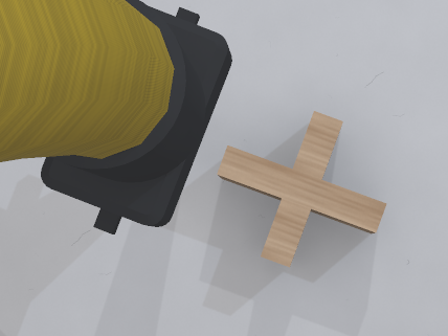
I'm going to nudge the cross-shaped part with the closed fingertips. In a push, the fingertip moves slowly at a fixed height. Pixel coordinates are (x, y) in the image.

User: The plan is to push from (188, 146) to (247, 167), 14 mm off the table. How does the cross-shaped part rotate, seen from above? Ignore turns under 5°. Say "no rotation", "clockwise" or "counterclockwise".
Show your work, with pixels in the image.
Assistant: In the image, it goes mostly right.
The center of mass is at (301, 190).
The push's line passes through the center of mass.
Pushing right, through the center of mass, slides it with almost no turn.
Answer: no rotation
